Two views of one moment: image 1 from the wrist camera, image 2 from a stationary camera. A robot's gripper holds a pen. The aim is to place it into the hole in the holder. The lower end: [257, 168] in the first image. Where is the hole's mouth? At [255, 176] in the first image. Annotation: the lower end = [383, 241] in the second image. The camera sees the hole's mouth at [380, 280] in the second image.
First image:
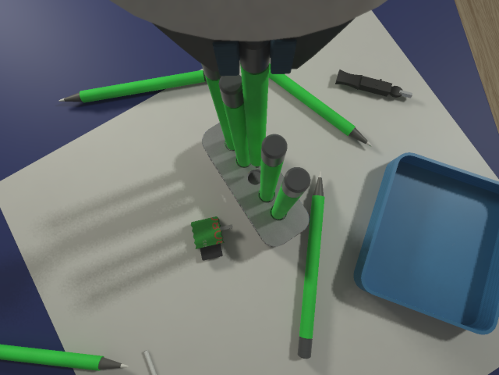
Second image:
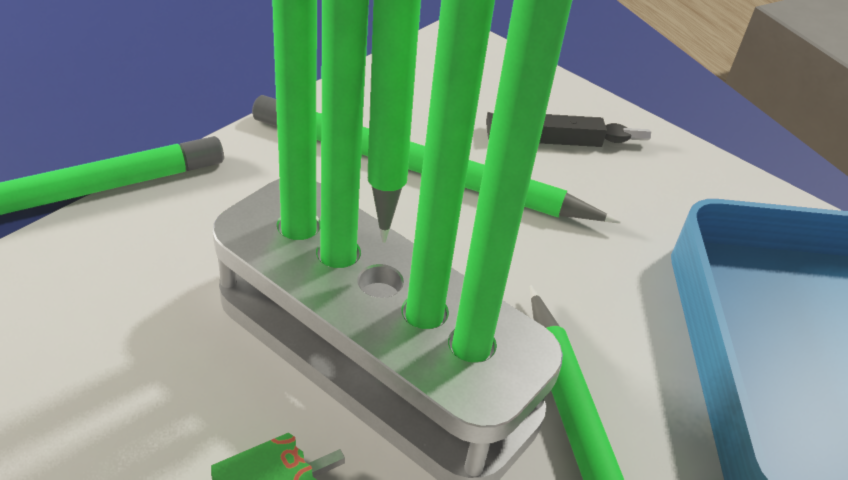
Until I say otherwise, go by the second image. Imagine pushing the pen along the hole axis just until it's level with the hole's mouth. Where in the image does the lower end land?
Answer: [381, 269]
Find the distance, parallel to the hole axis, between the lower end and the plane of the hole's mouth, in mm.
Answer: 10.9 mm
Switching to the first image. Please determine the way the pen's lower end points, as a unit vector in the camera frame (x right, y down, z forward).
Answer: [0.03, 0.22, 0.97]
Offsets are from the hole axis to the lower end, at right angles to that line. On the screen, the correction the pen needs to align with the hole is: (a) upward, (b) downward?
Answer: (b) downward
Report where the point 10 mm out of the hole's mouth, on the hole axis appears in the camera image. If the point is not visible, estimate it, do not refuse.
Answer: [255, 174]
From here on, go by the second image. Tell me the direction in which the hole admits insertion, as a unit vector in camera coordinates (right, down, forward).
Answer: [-0.08, 0.72, 0.69]
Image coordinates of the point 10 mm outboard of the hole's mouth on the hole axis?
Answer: [382, 255]
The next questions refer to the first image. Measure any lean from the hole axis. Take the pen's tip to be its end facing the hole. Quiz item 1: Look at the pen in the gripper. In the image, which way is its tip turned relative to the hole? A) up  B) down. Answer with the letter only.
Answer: B
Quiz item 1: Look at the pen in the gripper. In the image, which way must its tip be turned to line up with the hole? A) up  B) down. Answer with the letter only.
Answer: A
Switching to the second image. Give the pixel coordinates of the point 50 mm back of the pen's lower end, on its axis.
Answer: [392, 82]
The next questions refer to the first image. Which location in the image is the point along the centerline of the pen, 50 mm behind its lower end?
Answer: [256, 144]
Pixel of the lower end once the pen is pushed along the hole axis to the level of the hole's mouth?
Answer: [257, 171]
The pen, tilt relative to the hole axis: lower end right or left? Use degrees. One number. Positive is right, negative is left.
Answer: 0
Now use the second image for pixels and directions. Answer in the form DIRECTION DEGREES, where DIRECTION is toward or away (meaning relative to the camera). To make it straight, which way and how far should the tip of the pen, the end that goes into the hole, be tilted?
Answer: away 3
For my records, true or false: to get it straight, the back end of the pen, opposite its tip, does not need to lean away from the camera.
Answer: True
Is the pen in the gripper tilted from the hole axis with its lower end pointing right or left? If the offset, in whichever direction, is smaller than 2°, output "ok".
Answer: ok
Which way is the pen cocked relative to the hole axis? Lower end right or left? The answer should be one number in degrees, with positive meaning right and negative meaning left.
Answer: 1
